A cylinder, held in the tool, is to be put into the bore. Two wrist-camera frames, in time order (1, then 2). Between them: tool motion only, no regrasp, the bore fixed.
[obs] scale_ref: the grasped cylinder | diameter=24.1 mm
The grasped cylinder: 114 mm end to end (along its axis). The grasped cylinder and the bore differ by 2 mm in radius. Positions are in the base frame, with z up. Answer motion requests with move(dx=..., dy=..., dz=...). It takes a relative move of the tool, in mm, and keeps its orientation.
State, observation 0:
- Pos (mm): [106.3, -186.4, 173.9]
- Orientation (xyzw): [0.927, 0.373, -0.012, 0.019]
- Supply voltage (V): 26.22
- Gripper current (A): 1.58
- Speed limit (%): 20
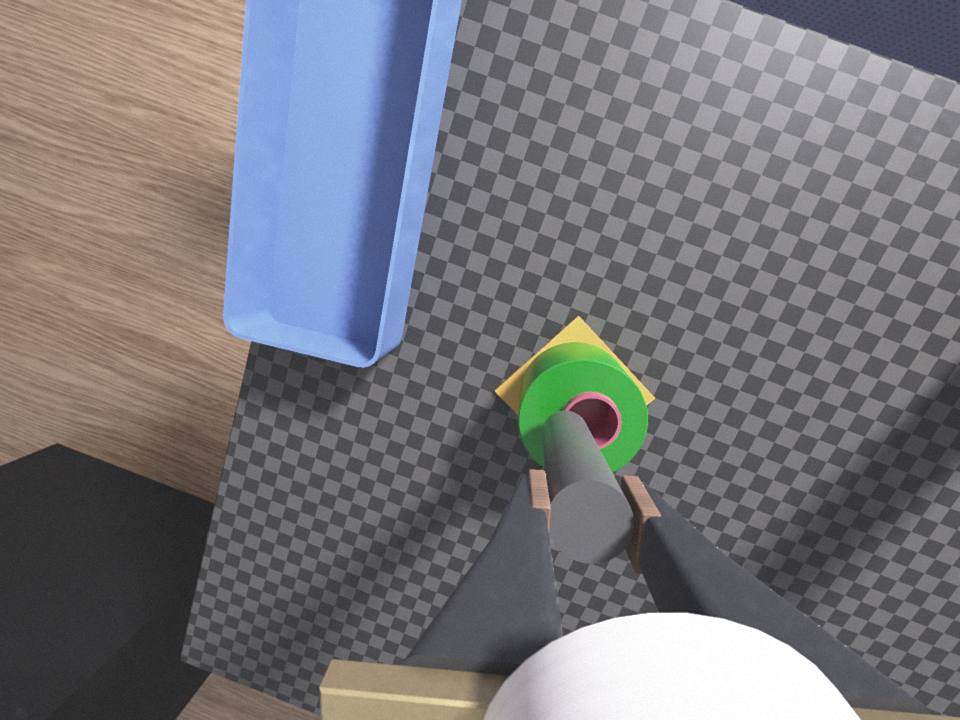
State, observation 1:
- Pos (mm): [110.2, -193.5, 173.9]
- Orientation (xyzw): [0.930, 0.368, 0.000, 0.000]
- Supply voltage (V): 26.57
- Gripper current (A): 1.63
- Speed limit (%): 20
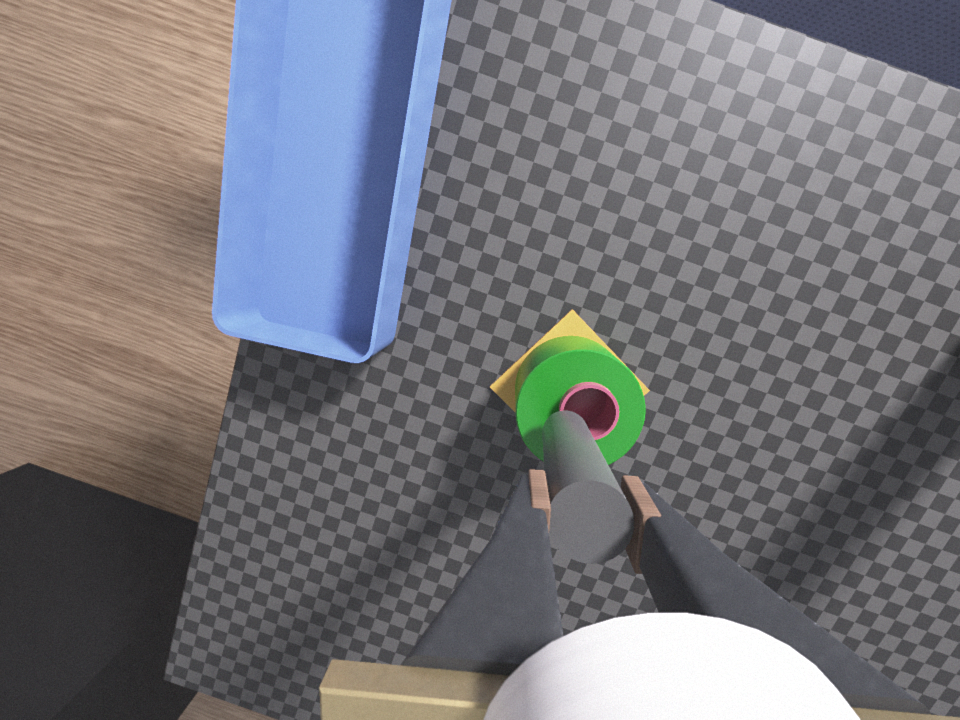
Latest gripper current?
1.63 A
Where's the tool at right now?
[110.2, -193.5, 173.9]
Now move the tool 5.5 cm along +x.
move(dx=55.0, dy=0.0, dz=0.0)
